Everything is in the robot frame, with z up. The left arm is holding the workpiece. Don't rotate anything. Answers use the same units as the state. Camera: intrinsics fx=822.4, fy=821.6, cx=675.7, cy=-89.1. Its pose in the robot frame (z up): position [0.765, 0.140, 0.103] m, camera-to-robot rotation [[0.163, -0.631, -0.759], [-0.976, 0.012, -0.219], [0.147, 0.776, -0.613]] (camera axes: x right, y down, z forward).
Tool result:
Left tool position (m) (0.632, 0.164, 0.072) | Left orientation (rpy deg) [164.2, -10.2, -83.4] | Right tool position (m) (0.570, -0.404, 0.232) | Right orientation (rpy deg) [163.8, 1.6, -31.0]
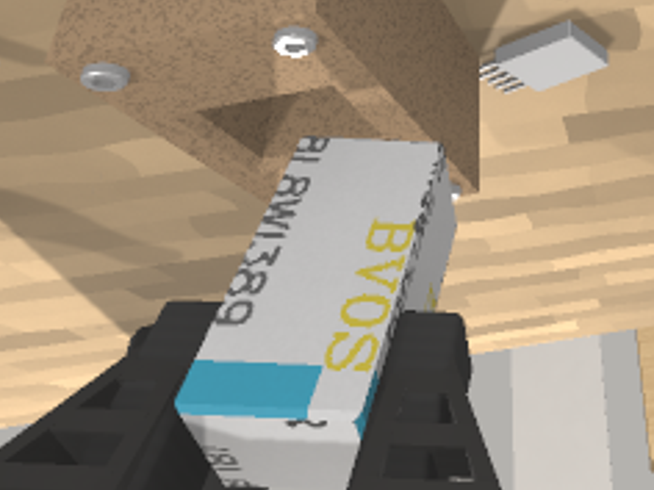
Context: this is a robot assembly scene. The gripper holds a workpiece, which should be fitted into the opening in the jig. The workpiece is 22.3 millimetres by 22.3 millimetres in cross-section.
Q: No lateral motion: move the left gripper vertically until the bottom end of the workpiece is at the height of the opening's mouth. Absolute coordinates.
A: (0.632, 0.164, 0.059)
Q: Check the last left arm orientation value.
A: [164.2, -10.2, -83.4]
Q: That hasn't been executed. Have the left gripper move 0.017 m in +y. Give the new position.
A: (0.632, 0.181, 0.072)
